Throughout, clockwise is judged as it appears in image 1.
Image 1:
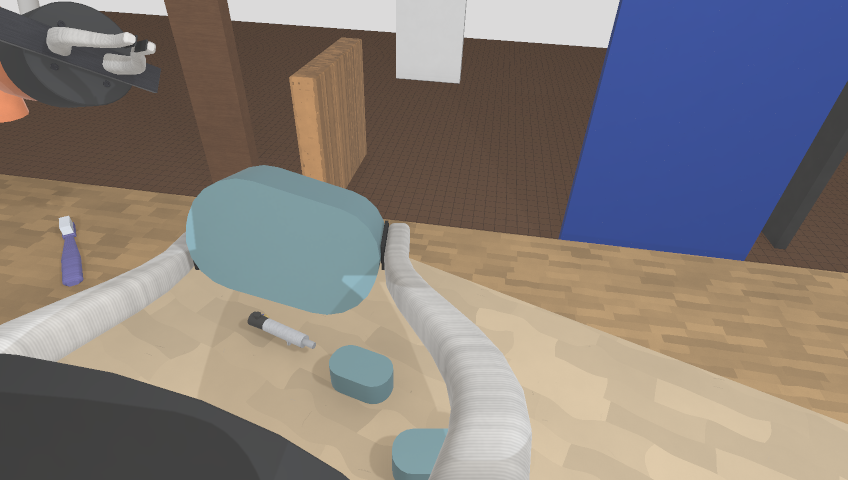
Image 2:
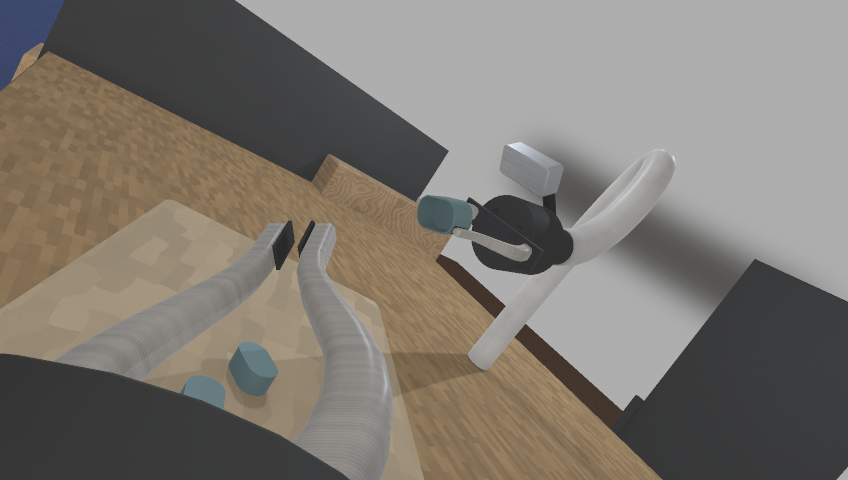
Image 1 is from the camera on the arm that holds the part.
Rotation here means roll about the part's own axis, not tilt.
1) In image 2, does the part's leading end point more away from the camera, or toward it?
Toward
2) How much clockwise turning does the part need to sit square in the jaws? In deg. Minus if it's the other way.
-18
